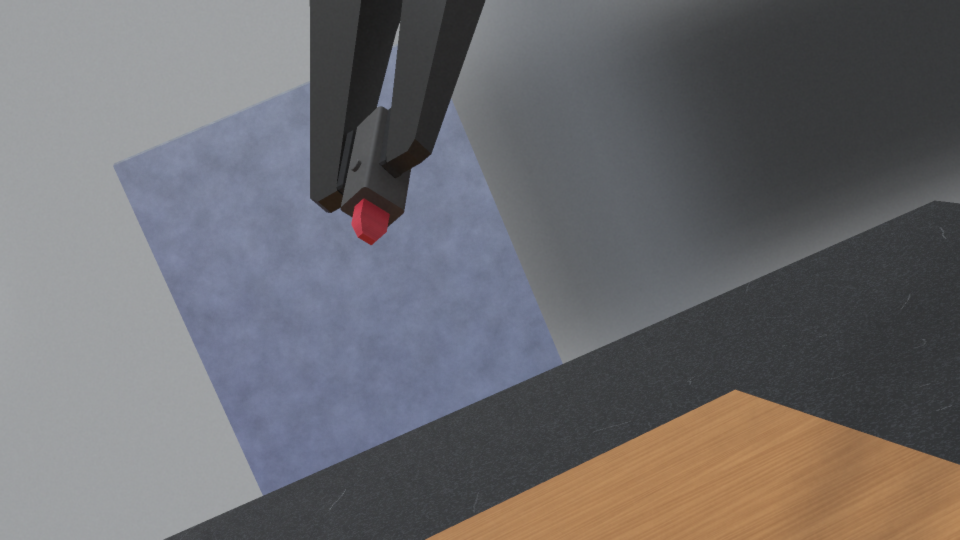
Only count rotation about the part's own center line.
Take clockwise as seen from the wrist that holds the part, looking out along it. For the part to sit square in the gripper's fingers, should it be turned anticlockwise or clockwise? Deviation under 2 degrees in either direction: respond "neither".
anticlockwise

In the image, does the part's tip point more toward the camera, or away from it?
toward

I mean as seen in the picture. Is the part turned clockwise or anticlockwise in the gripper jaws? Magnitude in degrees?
12 degrees anticlockwise

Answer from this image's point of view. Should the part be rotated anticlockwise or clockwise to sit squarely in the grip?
clockwise

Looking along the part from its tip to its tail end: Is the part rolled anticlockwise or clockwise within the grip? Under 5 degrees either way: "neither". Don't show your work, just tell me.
anticlockwise
